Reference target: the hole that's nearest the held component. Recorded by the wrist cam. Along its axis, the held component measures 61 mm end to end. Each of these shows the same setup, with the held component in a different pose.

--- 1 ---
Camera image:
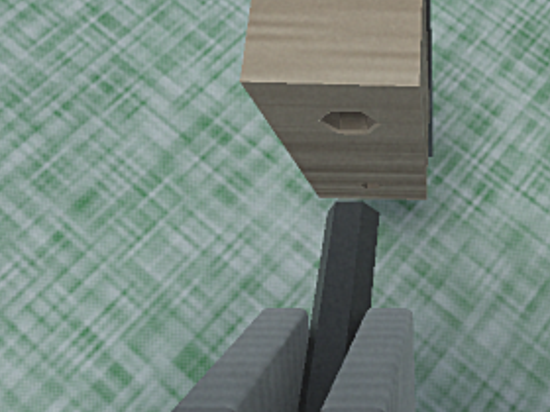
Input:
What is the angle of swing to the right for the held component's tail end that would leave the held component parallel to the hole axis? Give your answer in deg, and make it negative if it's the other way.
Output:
3

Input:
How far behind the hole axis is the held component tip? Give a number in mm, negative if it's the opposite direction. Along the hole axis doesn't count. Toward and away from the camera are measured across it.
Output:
-4.7

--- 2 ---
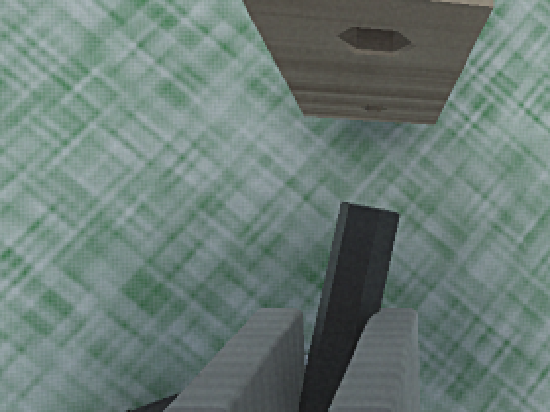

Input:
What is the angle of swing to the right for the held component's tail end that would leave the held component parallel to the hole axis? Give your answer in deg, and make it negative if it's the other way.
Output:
9

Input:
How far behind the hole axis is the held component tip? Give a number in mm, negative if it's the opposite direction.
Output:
8.0

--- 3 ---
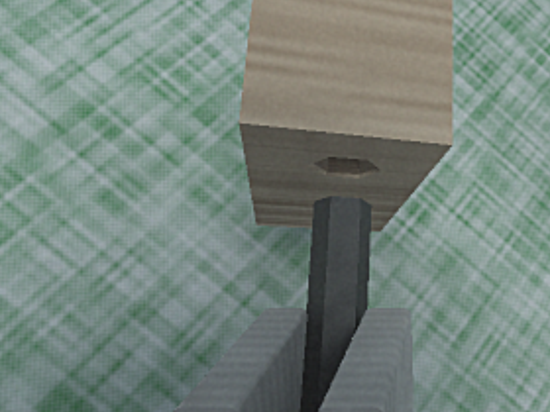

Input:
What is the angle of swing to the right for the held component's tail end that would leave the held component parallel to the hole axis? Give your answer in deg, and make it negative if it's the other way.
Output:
0

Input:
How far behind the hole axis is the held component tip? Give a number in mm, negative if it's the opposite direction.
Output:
0.1

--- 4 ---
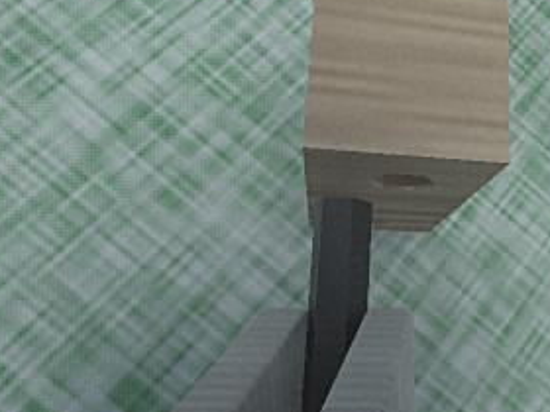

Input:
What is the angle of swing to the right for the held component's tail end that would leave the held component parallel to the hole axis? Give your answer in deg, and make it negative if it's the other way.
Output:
0

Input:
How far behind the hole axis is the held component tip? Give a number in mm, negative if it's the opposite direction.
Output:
-1.1

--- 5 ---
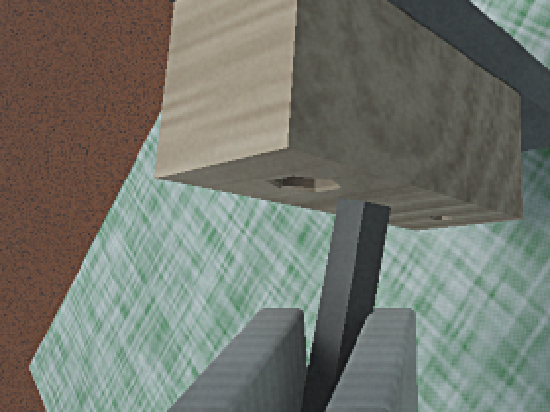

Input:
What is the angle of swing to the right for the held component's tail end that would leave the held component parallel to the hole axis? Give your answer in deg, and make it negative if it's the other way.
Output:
7

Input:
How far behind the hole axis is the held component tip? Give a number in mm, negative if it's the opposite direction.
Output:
-4.1

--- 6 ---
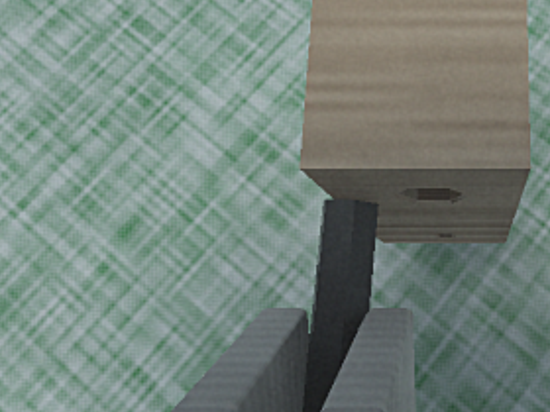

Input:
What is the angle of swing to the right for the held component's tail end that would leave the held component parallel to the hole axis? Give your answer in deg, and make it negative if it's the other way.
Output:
3

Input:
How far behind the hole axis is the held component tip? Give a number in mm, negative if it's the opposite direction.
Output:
3.5

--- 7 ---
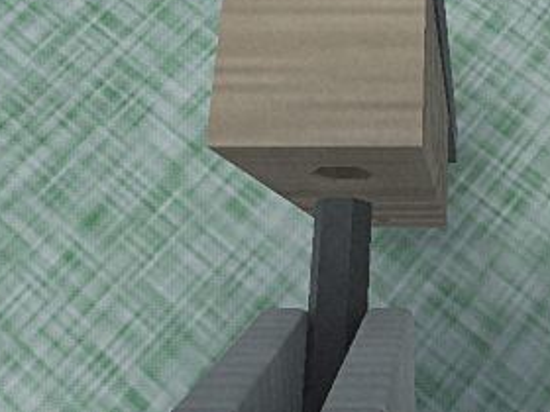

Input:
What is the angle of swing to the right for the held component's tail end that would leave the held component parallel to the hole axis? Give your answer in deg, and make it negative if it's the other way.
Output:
0

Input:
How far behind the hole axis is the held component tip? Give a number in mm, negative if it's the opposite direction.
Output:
0.0

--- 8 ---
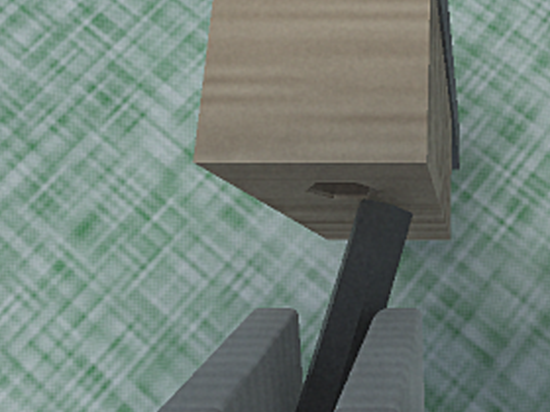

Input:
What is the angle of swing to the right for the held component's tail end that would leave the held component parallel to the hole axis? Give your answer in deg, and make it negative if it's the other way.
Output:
14

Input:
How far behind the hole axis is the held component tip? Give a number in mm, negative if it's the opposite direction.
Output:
3.2
